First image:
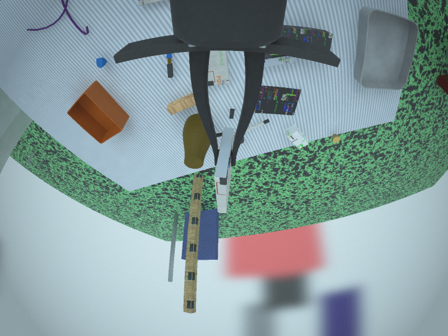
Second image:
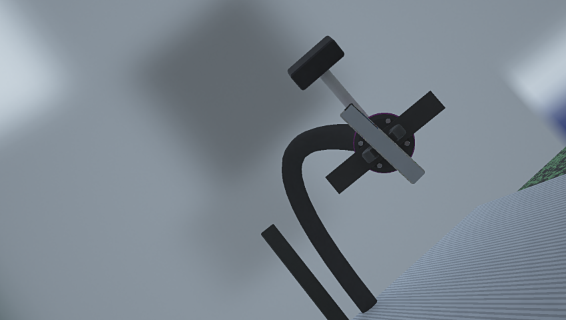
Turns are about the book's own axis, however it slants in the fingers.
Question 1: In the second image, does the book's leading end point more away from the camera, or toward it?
Toward

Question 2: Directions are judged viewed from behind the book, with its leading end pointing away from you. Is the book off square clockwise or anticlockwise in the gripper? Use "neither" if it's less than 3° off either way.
Clockwise
